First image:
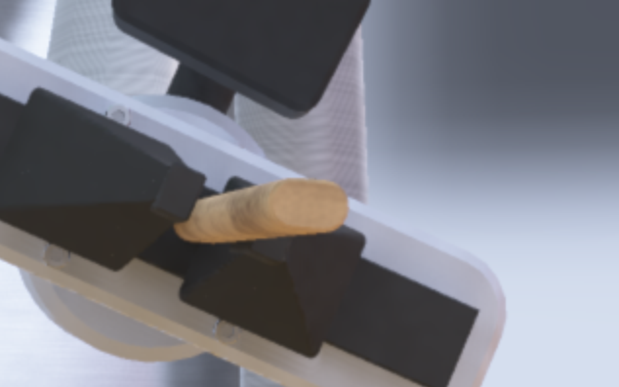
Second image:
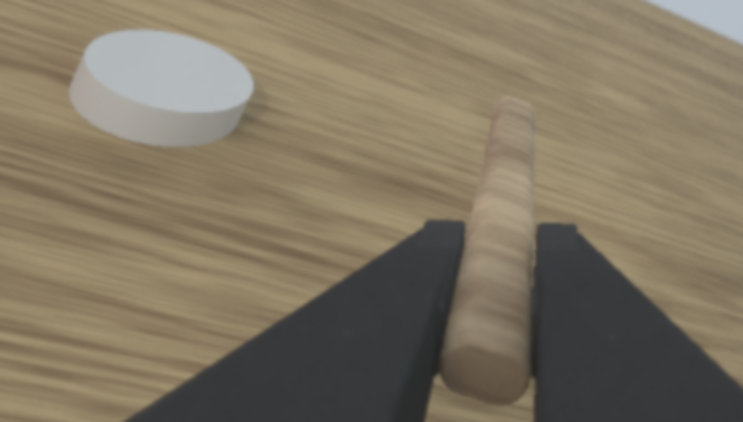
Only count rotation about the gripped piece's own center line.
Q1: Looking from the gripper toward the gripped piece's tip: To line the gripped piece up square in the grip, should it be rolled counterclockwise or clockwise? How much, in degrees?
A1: 19 degrees counterclockwise
